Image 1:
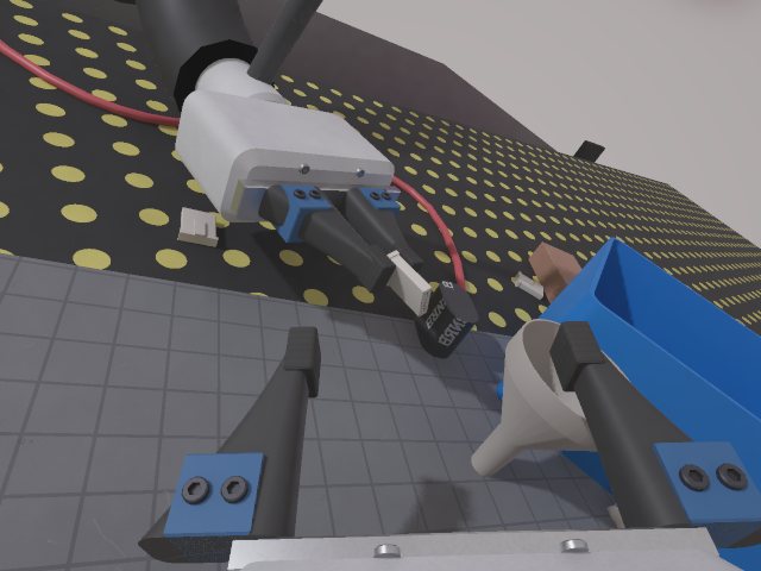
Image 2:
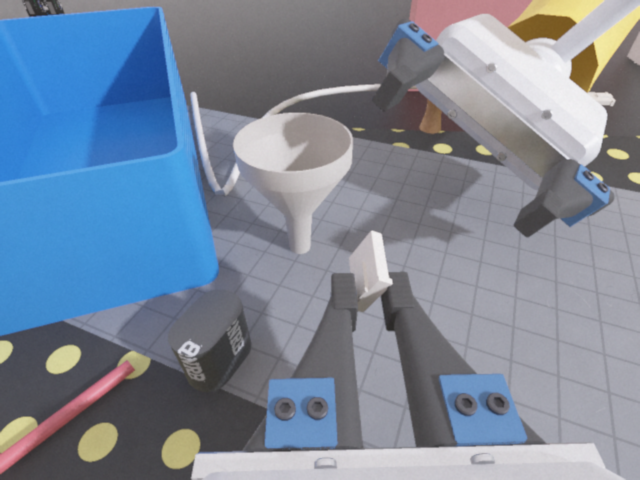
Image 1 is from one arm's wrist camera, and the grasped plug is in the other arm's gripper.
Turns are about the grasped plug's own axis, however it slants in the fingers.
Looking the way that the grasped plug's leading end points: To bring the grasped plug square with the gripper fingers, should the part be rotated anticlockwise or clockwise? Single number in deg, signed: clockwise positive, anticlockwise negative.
-25.9

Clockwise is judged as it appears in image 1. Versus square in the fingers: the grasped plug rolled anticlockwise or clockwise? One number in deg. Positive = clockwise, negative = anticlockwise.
-25.9
